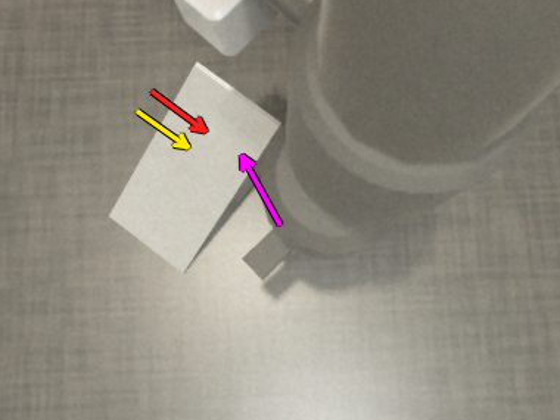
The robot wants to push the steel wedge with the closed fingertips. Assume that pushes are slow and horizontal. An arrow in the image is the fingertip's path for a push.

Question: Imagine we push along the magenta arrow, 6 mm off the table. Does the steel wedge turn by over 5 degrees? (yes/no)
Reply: yes

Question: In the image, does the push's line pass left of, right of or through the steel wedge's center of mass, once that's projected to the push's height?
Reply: Right of it

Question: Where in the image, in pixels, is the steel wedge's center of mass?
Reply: (207, 157)

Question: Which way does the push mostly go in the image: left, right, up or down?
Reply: up

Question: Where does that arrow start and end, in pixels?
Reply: From (279, 224) to (242, 156)
